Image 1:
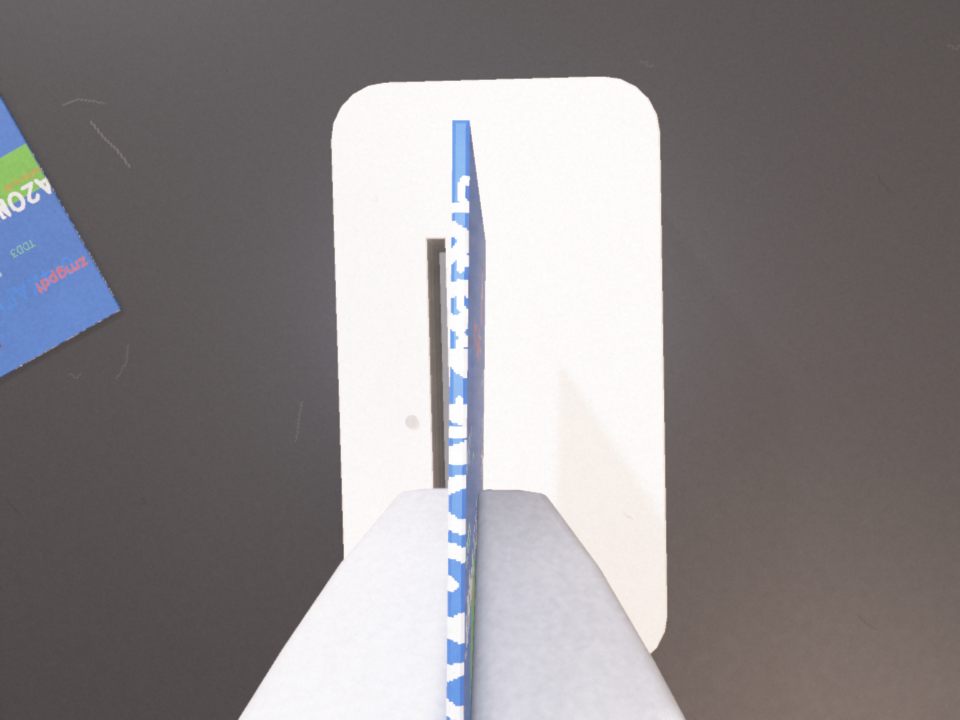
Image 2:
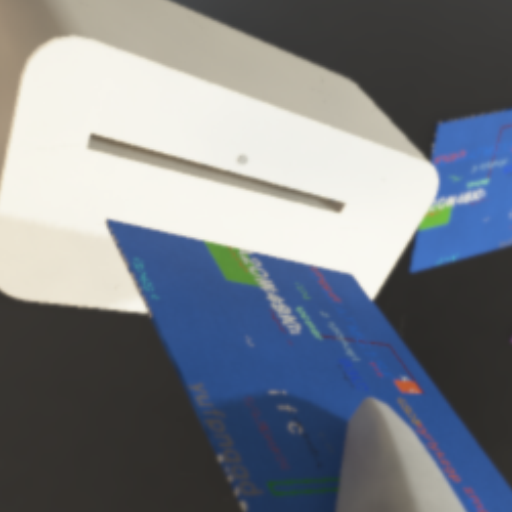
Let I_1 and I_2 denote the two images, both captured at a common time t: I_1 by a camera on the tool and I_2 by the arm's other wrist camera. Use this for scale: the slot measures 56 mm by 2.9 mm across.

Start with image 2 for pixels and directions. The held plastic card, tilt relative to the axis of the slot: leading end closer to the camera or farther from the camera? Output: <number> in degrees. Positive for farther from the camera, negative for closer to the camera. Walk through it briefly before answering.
If it were straight, the held plastic card would be seen about 43° from end-on
It's seen about 43° from end-on
Its rear end leans 43 - 43 = 0°
Final answer: 0
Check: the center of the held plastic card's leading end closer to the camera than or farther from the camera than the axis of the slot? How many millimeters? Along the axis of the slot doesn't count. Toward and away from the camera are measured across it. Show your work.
Leading end at [245, 251], slot at [234, 180]
Gap along the axis ≈ 14.4 mm
Pushed straight in, it lands at [218, 207]
Its miss has a component of 14.0 px farther from the camera
Scale that way ≈ 4.32 px/mm
Offset = 14.0 / 4.32 = 3.2 mm
Final answer: Farther, 3.2 mm
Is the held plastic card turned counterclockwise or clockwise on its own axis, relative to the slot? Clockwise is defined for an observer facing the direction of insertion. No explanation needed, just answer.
Clockwise
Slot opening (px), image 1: [440, 420]
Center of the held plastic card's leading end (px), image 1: [480, 437]
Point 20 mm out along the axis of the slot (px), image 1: [432, 436]
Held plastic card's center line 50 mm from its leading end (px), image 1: [472, 507]
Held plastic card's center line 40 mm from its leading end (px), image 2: [340, 400]
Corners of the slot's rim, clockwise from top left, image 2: [90, 133], [346, 203], [340, 214], [86, 149]
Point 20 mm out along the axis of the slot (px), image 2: [275, 241]
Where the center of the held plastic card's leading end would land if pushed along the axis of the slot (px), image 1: [482, 425]
